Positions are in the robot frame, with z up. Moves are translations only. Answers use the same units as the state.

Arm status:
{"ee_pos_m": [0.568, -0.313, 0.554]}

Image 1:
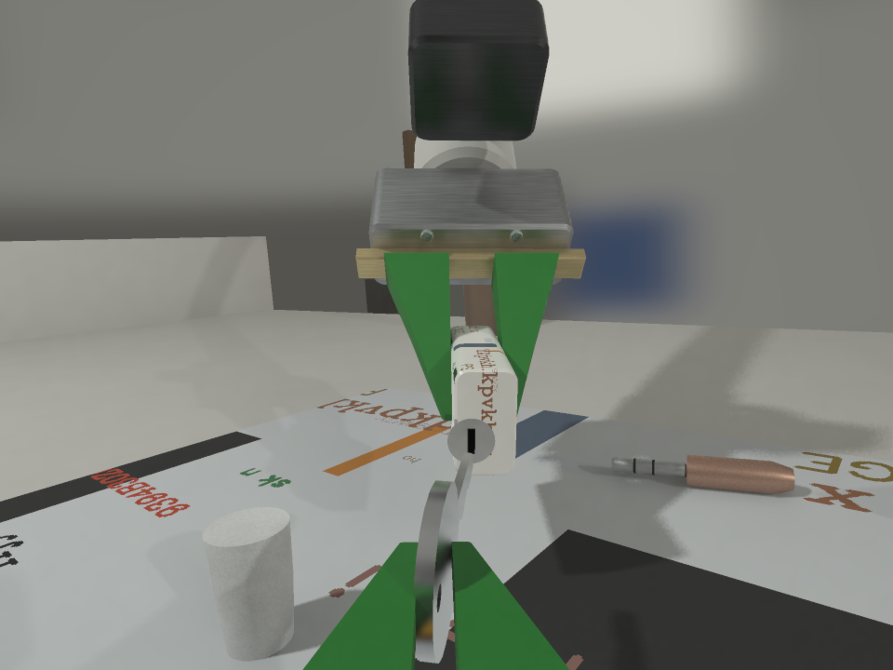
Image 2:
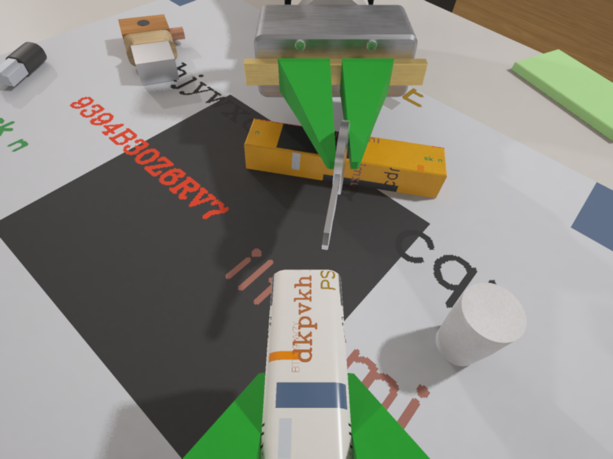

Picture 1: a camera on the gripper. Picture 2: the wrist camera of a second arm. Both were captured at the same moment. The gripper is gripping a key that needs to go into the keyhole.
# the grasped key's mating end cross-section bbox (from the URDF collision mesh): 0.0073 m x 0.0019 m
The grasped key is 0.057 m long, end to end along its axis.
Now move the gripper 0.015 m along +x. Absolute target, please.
[0.583, -0.313, 0.554]
